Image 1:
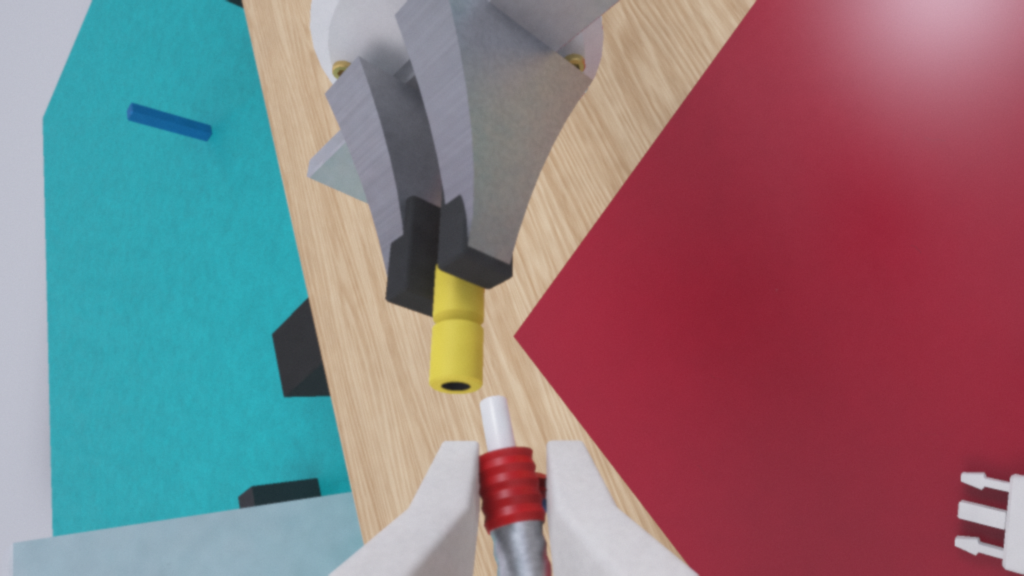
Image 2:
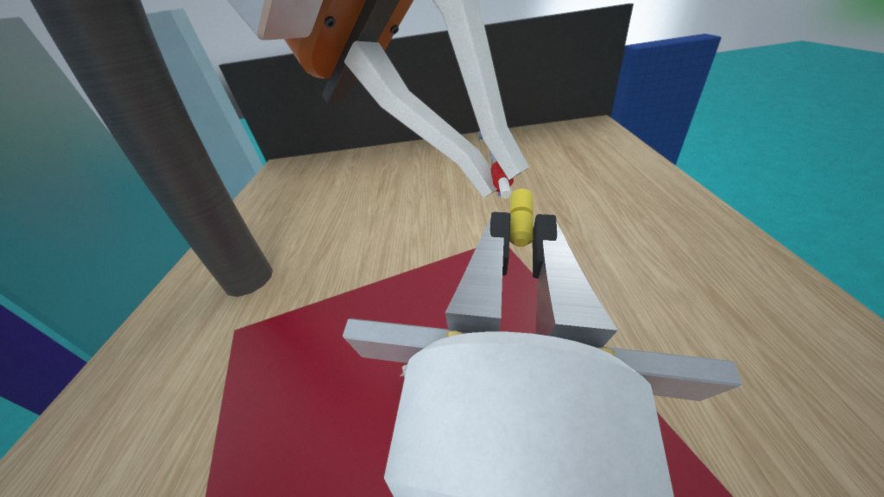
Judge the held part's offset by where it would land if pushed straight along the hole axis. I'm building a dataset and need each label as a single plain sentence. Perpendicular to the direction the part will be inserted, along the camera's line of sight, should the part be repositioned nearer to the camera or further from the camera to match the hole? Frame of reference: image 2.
It should be repositioned nearer to the camera.
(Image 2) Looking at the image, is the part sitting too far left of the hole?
Yes
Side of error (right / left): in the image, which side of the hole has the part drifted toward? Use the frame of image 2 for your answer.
Left
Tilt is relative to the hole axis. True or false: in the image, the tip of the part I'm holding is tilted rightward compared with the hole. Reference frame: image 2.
True
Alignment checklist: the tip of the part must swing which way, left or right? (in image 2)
left
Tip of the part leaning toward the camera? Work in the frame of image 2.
Yes
